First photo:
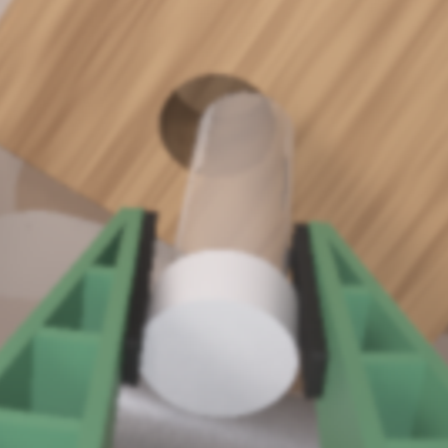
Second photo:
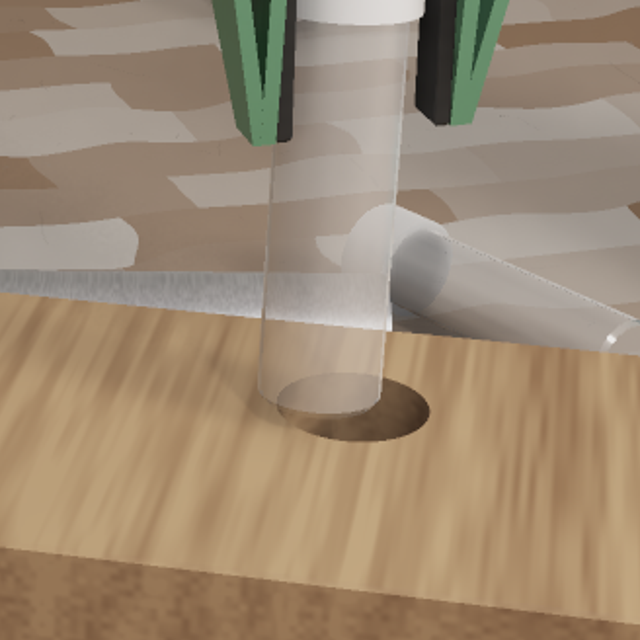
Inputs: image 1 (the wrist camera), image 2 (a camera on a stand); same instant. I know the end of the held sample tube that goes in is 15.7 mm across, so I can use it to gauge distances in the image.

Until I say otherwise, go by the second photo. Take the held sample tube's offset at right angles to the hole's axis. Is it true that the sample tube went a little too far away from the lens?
No
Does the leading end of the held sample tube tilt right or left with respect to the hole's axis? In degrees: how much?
left, 1 degree
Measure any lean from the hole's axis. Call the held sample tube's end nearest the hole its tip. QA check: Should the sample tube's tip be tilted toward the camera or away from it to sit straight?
The tip should be tilted 4° away from the camera.
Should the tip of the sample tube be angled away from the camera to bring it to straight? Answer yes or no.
yes
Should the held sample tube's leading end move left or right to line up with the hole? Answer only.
right
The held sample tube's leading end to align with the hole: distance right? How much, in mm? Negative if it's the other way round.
4
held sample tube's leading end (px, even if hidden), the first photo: (247,131)
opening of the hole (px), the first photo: (216,126)
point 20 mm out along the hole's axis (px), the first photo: (212,178)
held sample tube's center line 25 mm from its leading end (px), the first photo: (237,208)
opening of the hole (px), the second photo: (352,406)
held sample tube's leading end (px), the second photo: (318,396)
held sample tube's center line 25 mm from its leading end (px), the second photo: (331,209)
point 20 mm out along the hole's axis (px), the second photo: (361,263)
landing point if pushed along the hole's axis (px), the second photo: (317,412)
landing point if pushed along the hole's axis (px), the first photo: (247,126)
